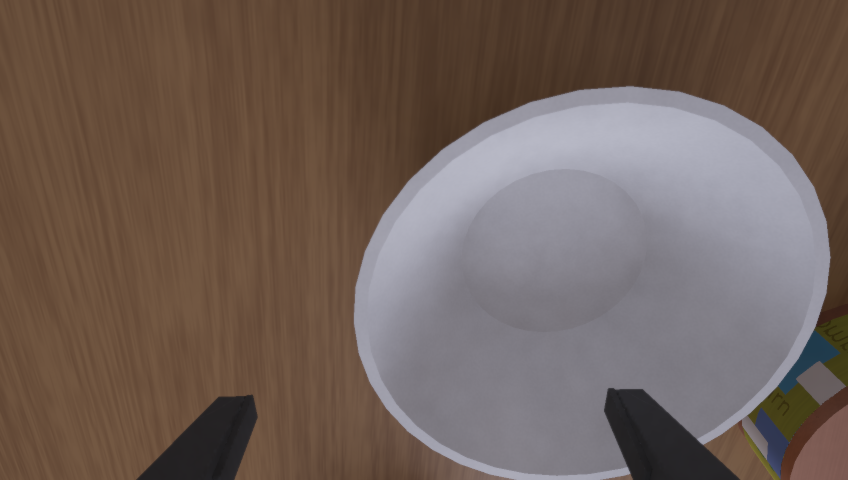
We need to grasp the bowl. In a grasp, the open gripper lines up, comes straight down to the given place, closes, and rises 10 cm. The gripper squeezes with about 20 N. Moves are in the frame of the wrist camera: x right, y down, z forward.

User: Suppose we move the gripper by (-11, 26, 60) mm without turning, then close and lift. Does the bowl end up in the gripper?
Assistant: No

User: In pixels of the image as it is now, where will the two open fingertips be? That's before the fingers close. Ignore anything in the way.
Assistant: (280, 424) and (515, 420)
